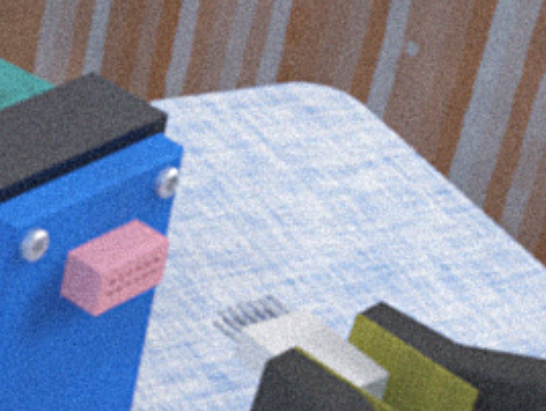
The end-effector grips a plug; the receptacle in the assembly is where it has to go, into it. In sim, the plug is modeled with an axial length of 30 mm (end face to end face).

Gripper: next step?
Tilt the plug's rear end 6 deg toward the top of the picture and 8 deg to the far side, pivoting on its tip. Roll it 3 deg counterclockwise, as seen from its rear end. Move the plug 5.5 mm toward the bottom of the picture and 1.9 mm to the far side. Then guide it straight in.
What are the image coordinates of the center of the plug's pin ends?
(241, 309)
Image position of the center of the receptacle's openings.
(133, 277)
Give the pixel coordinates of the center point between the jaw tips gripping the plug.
(311, 373)
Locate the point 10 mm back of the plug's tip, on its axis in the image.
(277, 338)
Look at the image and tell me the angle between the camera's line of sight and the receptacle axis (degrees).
61 deg
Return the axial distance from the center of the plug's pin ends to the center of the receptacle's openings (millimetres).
23.8 mm
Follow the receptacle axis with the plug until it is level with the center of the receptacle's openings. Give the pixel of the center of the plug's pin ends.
(144, 250)
